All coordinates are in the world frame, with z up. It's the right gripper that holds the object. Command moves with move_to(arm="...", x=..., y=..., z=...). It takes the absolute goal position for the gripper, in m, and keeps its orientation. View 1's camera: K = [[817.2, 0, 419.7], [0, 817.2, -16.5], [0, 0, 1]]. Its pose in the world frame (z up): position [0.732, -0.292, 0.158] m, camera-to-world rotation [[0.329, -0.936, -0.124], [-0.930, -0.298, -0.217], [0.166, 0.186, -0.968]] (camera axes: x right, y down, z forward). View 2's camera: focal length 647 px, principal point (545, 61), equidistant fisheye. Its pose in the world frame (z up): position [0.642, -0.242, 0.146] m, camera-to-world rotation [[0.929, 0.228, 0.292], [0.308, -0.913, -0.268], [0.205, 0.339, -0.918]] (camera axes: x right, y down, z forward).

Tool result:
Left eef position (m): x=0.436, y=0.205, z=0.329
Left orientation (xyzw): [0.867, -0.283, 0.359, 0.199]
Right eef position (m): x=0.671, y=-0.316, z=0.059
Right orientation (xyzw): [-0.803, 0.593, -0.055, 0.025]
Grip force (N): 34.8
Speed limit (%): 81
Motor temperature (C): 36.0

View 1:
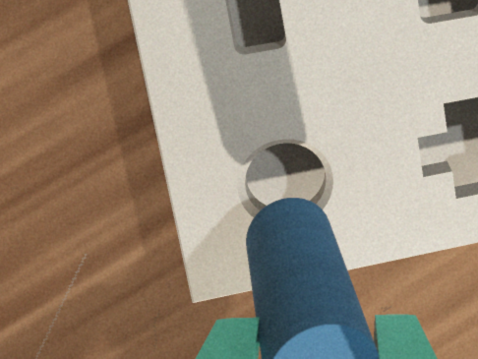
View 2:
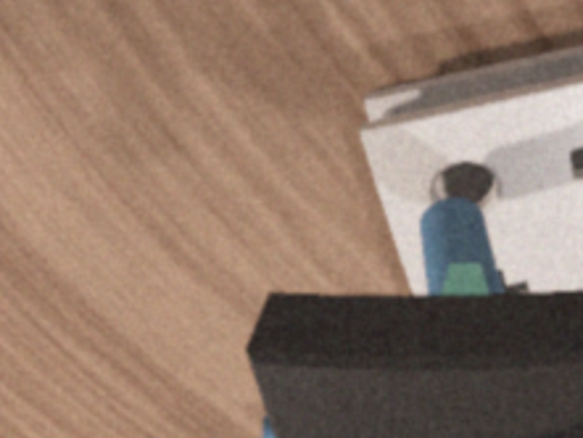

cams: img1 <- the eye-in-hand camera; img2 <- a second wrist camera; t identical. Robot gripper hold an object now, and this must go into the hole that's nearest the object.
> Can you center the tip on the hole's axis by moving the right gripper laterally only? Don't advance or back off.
move_to(arm="right", x=0.675, y=-0.314, z=0.059)

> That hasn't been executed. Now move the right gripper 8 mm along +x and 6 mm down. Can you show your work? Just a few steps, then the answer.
Now at x=0.671, y=-0.316, z=0.059
Move by x=0.008, y=0.000, z=-0.006
x: 0.671 + 0.008 = 0.679
y: -0.316 + 0.000 = -0.316
z: 0.059 - 0.006 = 0.053
Final answer: move_to(arm="right", x=0.679, y=-0.316, z=0.053)
